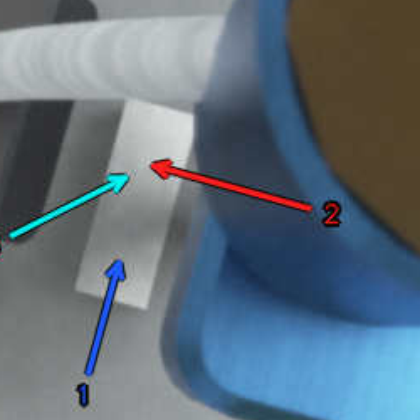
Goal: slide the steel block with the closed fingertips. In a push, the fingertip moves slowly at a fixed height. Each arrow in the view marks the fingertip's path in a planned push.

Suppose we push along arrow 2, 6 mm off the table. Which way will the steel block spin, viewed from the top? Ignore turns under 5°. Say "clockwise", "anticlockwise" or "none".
anticlockwise
